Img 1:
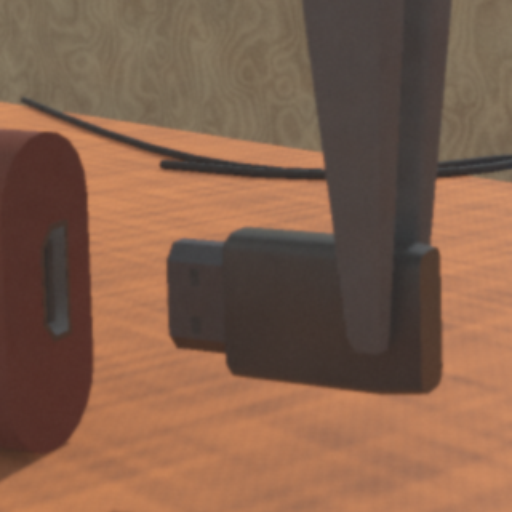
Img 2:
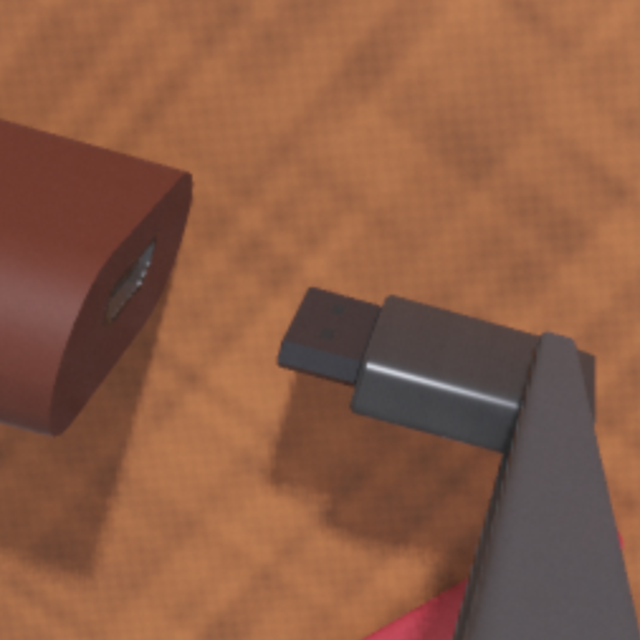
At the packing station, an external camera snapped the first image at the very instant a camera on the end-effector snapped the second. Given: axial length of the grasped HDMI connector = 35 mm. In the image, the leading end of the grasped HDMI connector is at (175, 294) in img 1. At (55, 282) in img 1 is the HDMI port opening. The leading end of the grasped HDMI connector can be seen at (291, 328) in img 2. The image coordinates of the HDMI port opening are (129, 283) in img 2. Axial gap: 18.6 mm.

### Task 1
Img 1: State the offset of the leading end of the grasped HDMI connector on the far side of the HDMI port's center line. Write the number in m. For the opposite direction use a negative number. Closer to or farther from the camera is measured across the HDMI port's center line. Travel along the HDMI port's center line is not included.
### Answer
-0.0001

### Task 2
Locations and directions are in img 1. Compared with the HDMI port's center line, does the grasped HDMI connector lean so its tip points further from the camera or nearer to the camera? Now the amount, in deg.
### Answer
0°
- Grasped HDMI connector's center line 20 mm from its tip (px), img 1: (315, 308)
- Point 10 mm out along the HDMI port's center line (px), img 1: (119, 288)
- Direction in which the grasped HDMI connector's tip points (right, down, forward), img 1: [-0.88, -0.02, 0.48]
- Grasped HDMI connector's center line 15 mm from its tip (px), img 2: (419, 363)
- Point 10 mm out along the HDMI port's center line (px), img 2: (217, 307)
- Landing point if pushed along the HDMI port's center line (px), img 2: (129, 284)
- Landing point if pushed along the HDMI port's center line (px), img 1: (55, 281)
